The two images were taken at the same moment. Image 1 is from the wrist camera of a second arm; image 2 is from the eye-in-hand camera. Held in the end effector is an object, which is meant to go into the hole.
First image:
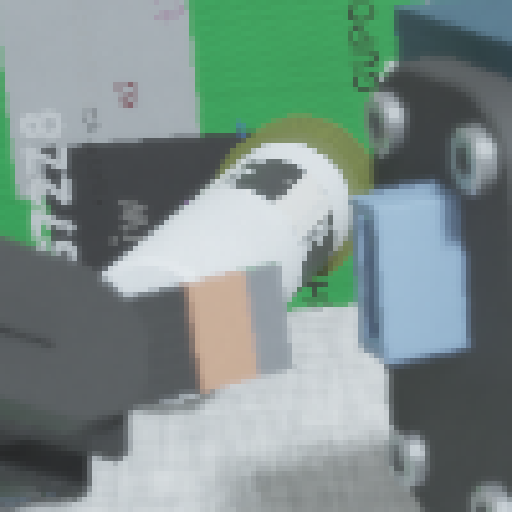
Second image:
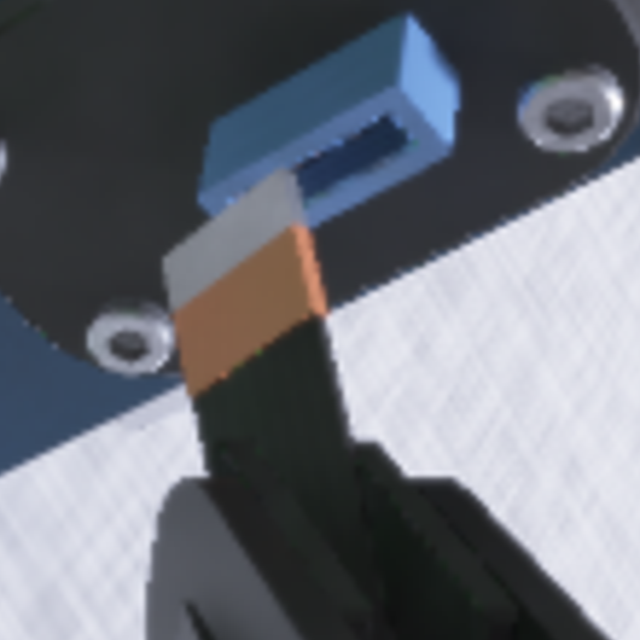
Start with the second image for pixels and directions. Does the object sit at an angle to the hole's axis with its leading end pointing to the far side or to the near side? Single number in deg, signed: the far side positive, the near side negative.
-13

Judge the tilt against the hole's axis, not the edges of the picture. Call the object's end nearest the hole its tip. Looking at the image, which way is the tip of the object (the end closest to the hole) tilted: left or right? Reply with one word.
left

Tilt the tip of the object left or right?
Right

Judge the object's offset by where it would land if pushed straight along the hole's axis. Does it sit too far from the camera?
No.

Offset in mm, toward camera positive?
1.0 mm

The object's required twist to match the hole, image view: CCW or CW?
CW

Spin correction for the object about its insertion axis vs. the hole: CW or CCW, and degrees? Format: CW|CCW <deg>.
CW 9

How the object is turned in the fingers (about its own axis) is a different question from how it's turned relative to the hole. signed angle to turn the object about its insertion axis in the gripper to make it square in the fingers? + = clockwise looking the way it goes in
-31°

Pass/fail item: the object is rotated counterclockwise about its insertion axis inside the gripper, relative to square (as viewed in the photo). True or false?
False
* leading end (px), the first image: [282, 315]
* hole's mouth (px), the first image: [367, 280]
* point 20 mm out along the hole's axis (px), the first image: [138, 323]
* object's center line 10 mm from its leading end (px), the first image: [191, 337]
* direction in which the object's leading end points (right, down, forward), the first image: [0.72, -0.20, 0.67]
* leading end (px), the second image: [226, 217]
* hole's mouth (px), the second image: [320, 175]
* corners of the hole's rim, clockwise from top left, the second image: [233, 202], [388, 117], [412, 146], [256, 229]
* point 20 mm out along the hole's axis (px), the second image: [286, 399]
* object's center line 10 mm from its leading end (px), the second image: [256, 359]
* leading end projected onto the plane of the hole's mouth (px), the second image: [239, 152]
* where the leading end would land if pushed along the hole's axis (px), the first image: [351, 302]
